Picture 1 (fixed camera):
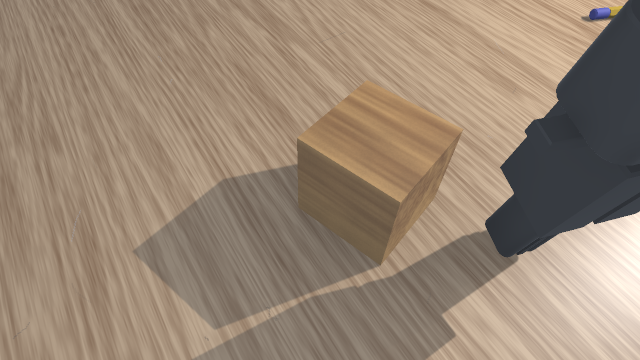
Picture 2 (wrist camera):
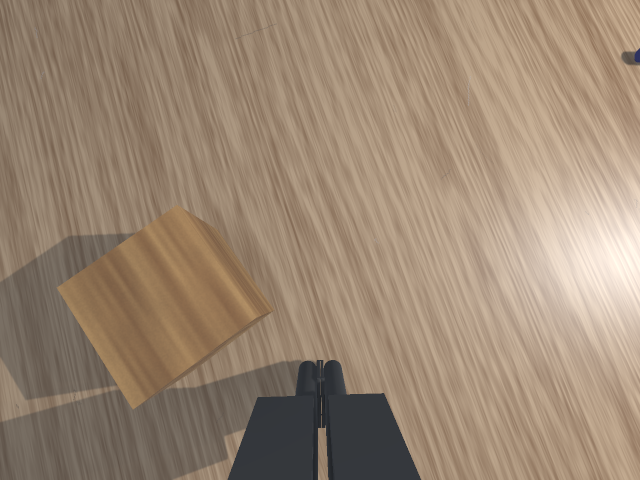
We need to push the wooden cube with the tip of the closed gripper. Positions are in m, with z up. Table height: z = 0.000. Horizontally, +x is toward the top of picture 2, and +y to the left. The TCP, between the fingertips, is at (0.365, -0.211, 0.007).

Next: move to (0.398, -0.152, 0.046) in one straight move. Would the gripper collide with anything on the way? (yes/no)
yes

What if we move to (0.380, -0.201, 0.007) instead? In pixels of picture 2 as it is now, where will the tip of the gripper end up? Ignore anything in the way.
(300, 348)

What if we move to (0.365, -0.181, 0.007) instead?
(257, 381)
